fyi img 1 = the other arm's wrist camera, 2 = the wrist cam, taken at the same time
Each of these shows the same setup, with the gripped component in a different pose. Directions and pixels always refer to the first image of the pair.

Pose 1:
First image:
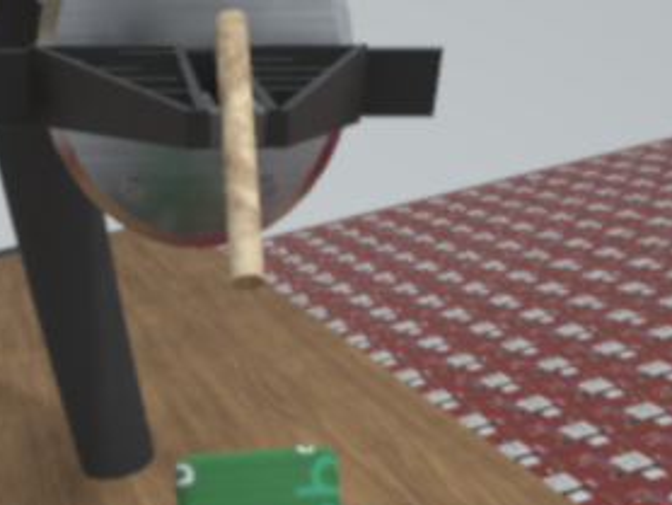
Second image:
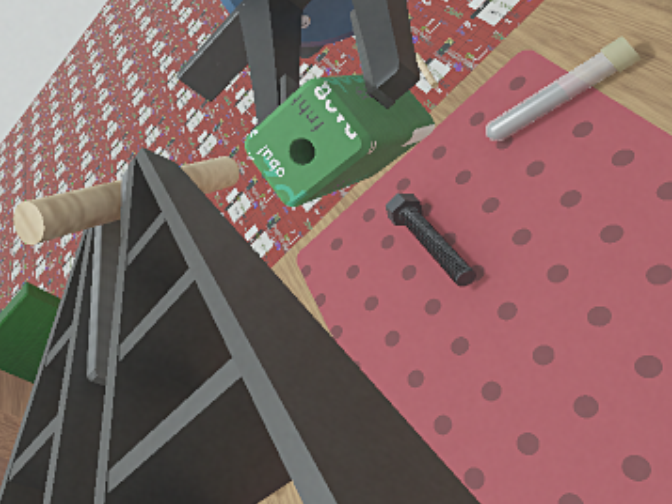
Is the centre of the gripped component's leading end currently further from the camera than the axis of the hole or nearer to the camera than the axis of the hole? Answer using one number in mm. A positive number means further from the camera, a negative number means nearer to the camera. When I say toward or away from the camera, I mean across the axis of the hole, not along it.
0.0

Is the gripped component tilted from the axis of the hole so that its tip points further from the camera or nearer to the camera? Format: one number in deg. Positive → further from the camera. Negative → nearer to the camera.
0

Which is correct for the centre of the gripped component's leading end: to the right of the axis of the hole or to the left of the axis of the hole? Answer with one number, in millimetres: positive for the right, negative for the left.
0.0

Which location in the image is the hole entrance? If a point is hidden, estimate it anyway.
(260, 466)

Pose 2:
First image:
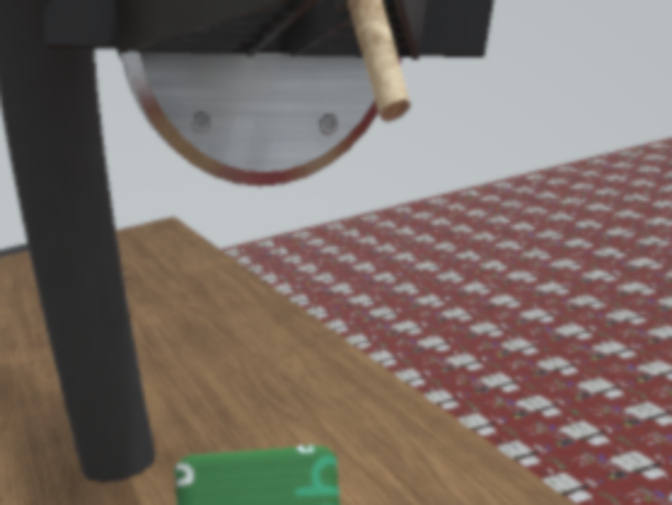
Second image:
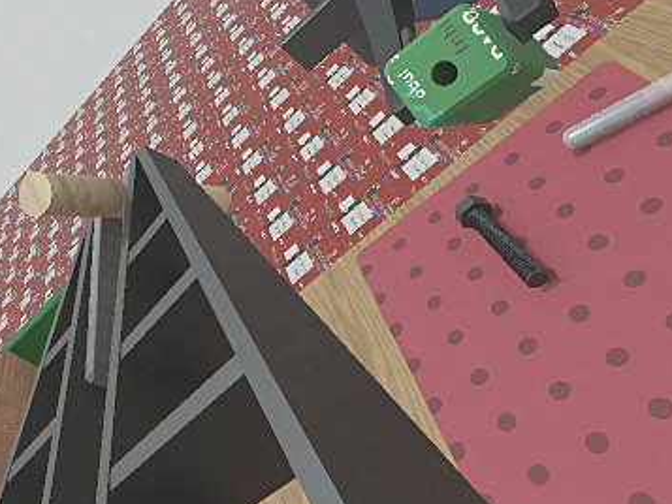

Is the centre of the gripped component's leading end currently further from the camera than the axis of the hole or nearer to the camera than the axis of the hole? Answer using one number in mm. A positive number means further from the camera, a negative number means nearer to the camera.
+10.6

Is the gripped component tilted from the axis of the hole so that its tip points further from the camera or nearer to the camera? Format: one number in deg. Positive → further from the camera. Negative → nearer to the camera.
+3

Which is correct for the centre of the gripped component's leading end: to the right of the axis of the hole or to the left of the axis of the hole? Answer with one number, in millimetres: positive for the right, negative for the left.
+23.6

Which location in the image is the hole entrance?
(260, 466)

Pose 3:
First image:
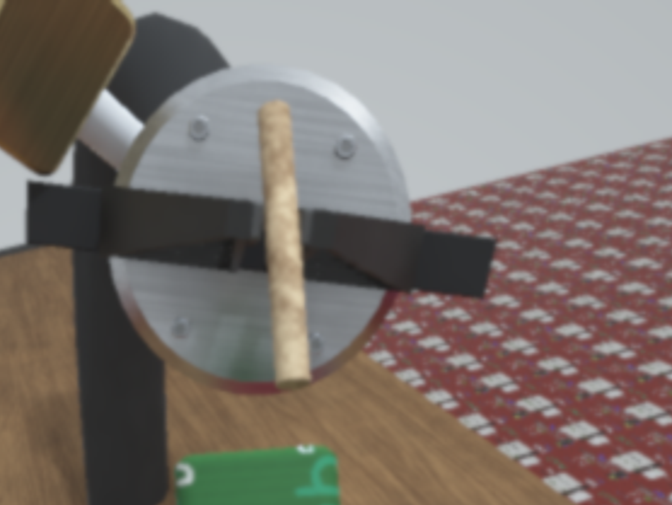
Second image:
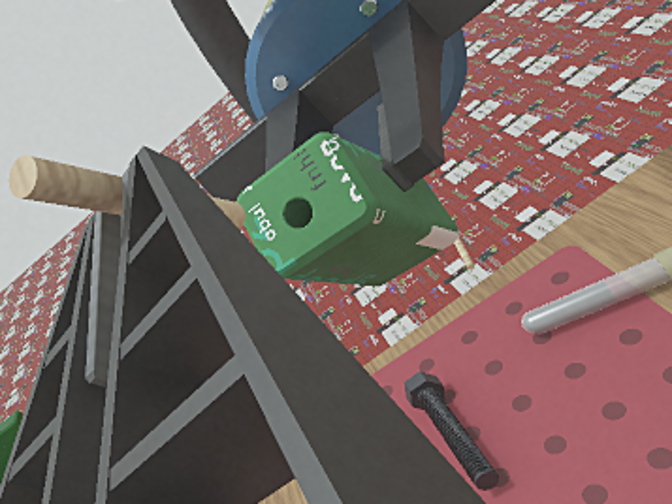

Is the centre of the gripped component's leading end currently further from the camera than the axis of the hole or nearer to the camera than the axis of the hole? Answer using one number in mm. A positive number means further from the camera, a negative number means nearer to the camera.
-1.1

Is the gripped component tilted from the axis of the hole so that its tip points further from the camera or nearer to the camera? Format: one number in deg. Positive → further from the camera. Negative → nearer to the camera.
0

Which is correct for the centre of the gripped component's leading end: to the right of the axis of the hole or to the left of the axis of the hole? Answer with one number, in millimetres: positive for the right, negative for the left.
+5.4

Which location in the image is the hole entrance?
(260, 466)

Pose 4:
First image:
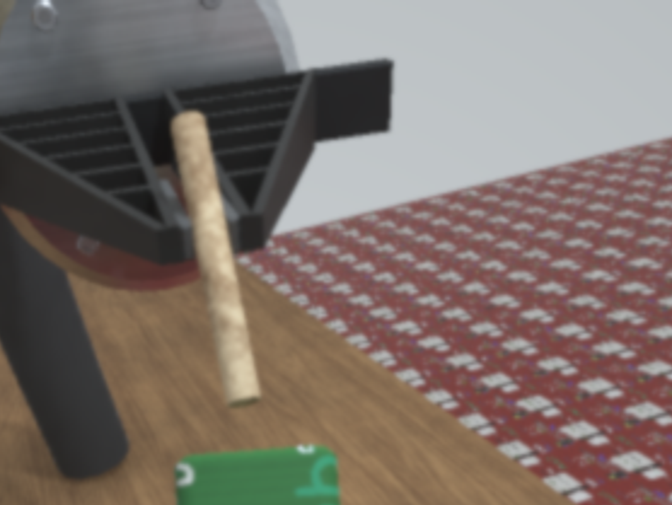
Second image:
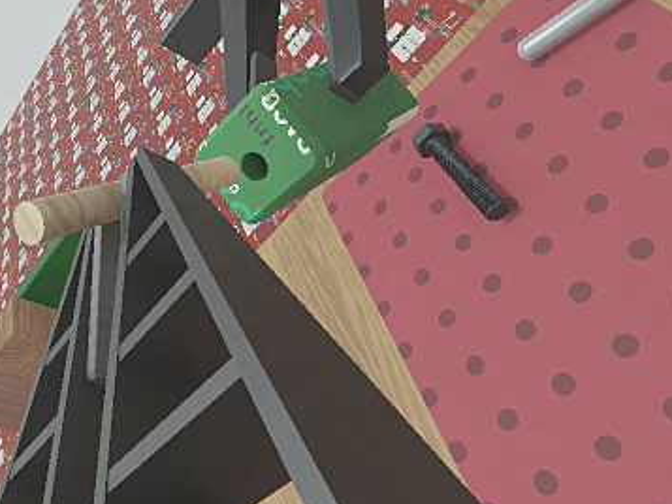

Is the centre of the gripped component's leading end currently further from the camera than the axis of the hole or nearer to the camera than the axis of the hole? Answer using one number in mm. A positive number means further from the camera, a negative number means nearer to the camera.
-1.0

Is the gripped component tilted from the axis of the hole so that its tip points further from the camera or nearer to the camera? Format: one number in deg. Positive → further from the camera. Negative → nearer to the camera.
+4

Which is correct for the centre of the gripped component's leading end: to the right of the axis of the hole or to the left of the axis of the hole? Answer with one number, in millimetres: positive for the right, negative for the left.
-1.6

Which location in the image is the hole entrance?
(260, 466)

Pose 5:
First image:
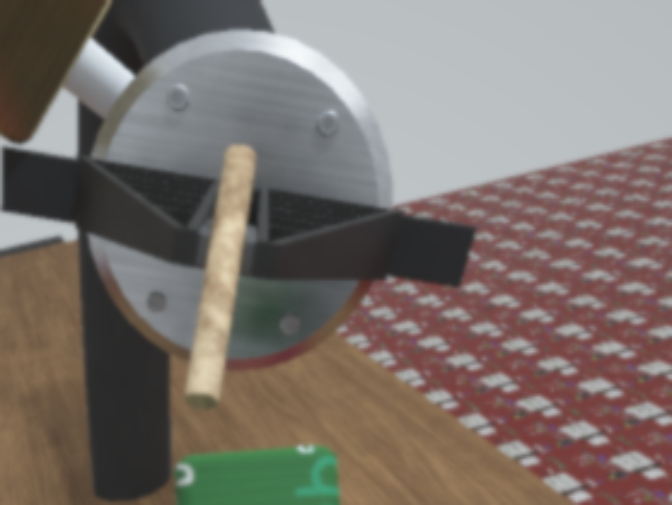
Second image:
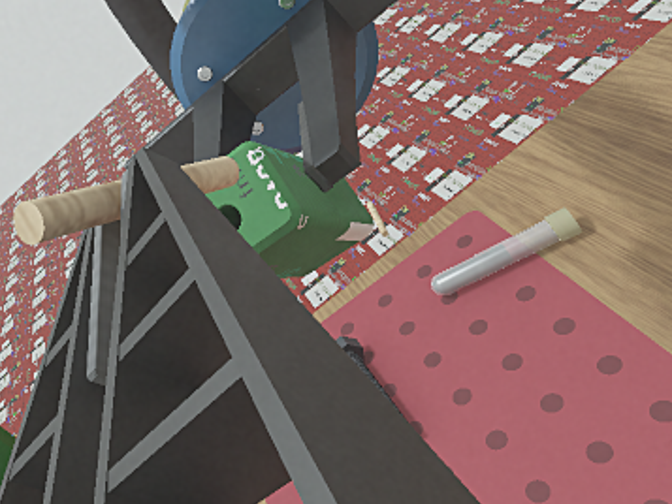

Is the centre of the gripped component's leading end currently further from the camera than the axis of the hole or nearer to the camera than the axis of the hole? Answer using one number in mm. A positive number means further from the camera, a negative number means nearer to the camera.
-3.2

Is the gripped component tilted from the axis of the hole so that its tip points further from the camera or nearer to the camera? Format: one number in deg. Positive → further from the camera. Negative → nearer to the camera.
-9

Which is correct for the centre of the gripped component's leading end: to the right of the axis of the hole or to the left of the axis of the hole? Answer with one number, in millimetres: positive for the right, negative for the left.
-7.5

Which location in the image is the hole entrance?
(260, 466)
